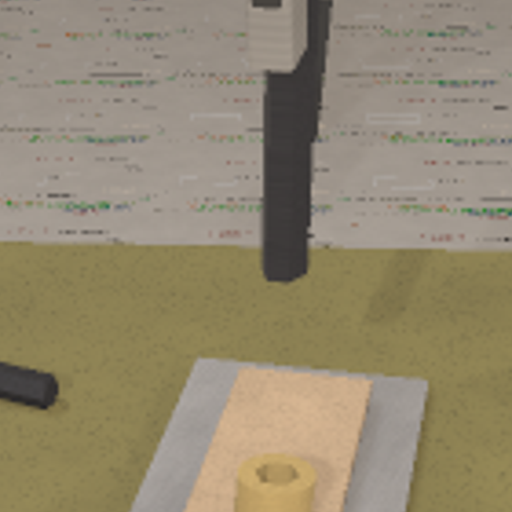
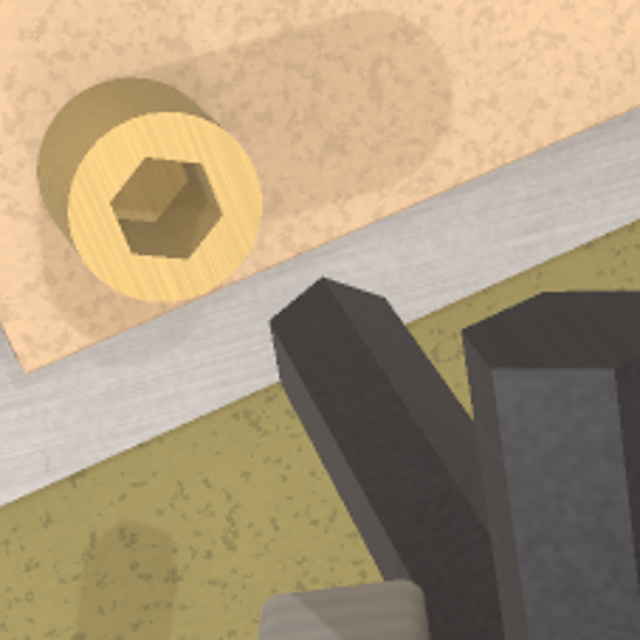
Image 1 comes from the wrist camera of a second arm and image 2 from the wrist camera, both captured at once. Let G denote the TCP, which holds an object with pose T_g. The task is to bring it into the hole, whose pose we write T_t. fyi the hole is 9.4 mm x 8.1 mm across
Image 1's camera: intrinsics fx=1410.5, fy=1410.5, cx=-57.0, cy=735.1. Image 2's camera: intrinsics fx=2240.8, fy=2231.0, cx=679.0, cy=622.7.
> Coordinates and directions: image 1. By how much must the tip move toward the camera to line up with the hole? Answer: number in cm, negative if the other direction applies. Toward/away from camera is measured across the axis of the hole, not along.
0.17

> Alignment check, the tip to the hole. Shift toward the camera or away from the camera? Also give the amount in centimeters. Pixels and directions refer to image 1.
toward, 0.17 cm

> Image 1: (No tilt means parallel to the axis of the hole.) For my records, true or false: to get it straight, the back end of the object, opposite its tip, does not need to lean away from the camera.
False

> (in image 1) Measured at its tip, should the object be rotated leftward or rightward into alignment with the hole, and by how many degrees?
Leftward, 4°

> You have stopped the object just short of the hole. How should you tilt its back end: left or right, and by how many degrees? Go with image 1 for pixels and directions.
Right, 4°

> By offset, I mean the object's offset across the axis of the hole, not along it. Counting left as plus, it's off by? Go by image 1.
2.7 mm

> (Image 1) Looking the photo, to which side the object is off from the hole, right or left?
Left

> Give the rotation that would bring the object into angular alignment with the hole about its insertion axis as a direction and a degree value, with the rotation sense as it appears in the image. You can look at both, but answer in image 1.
anticlockwise 11 deg

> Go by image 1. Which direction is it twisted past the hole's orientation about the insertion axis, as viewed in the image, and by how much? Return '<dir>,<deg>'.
clockwise,11
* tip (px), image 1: (284, 273)
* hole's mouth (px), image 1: (276, 473)
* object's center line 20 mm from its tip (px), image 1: (287, 168)
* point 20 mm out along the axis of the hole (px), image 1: (286, 383)
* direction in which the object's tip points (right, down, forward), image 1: [0.14, 0.69, 0.71]
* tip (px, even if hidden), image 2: (331, 338)
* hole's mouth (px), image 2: (167, 209)
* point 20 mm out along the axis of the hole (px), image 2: (236, 284)
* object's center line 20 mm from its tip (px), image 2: (398, 447)
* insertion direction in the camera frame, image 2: [-0.44, -0.43, 0.79]
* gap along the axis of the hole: 4.15 cm
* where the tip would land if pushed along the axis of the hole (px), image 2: (169, 170)
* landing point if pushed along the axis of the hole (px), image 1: (263, 468)
